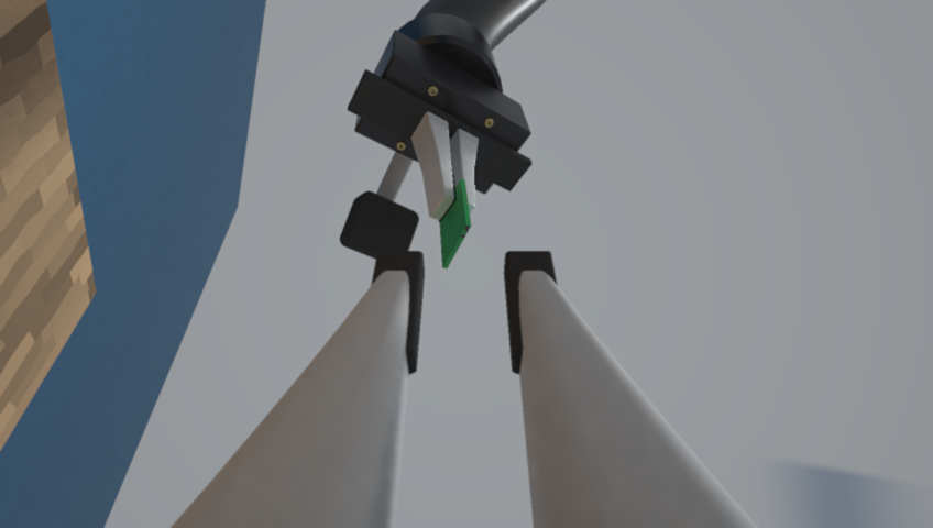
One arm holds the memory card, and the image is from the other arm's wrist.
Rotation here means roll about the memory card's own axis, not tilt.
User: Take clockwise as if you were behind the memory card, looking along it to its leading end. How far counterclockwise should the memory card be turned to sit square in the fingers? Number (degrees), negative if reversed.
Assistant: 8
